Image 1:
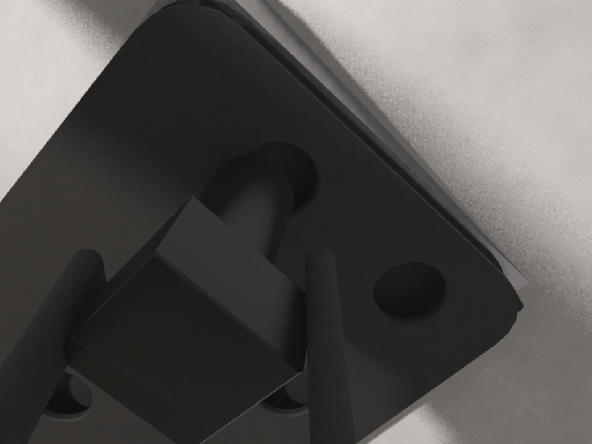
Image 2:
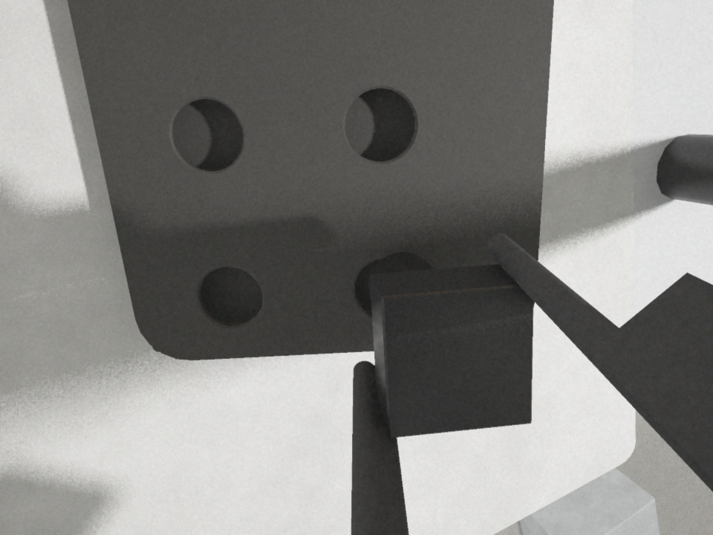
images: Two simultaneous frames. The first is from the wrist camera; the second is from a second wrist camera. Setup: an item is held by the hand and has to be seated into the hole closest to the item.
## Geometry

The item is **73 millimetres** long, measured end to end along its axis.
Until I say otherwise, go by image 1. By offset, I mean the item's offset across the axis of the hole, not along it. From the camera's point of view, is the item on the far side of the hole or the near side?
The far side
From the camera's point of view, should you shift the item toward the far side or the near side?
The near side
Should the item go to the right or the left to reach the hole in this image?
The right
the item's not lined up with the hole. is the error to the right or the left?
to the left
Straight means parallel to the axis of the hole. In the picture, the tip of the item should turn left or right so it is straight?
left
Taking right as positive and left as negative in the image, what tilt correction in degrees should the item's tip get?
-8°
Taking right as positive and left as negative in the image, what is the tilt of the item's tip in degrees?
8°
